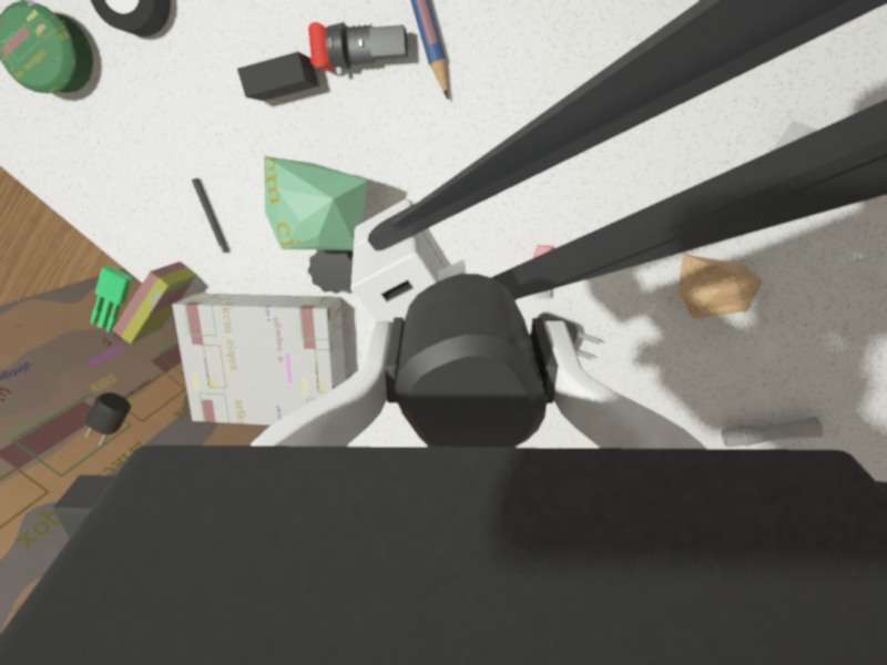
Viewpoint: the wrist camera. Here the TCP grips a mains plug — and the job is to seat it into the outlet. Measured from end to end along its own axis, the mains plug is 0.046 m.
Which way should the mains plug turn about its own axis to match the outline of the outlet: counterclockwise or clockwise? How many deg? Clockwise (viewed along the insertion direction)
Counterclockwise, 1 deg
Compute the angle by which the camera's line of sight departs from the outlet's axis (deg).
35 deg
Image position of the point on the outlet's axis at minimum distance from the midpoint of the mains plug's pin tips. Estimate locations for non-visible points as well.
[410, 312]
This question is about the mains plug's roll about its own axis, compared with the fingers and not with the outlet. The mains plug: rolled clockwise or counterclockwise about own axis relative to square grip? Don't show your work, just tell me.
Counterclockwise
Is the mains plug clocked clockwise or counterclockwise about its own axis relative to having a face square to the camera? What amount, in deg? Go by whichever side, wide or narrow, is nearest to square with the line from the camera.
Counterclockwise, 23 deg
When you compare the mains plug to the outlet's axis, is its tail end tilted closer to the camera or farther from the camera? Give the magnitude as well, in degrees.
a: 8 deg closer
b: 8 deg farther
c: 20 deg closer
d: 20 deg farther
a
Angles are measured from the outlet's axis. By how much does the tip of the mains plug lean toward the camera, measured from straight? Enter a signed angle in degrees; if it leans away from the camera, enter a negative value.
-8°
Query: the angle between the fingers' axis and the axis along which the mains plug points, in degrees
0 deg
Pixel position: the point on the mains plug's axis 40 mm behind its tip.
[470, 388]
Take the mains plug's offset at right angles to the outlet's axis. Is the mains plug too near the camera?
Yes
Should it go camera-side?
No.
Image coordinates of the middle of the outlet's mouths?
[410, 309]
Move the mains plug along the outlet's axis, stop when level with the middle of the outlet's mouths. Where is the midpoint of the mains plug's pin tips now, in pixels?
[463, 285]
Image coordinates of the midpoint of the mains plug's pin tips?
[464, 288]
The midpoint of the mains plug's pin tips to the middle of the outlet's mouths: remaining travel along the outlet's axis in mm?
1.3 mm
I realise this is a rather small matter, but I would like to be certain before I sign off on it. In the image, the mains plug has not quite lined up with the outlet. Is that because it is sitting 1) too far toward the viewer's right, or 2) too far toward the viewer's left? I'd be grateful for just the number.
1
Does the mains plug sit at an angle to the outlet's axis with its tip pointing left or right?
Right
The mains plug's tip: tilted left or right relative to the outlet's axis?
Right
